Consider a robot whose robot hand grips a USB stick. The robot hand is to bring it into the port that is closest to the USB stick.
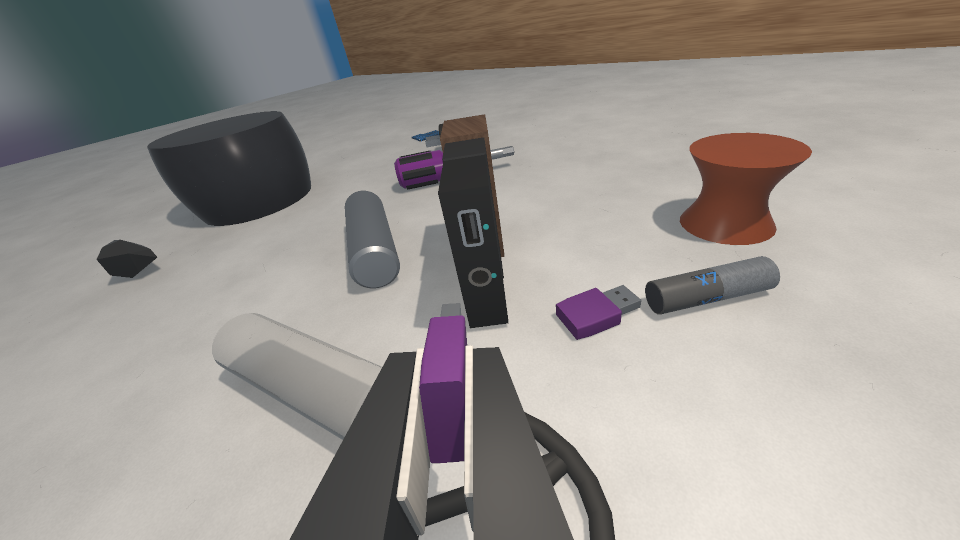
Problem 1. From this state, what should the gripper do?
Tilt the USB stick's tail end 15° further from the camera, pivoting on its leading end. Roll it 6° anticlockwise, as seen from its tail end. Shift the USB stick 4.6 mm to the right and 1.3 mm nearer to the camera. Then push it straight in.

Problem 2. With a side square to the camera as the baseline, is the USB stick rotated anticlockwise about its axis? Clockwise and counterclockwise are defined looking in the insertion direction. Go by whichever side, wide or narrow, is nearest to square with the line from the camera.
Yes
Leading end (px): [453, 324]
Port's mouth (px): [470, 228]
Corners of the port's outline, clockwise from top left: [460, 213], [475, 211], [480, 242], [466, 244]
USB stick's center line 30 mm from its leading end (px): [446, 412]
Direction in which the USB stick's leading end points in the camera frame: [-0.05, -0.35, 0.94]
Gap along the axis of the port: 46.6 mm
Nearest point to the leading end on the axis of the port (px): [471, 320]
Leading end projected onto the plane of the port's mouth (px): [457, 231]
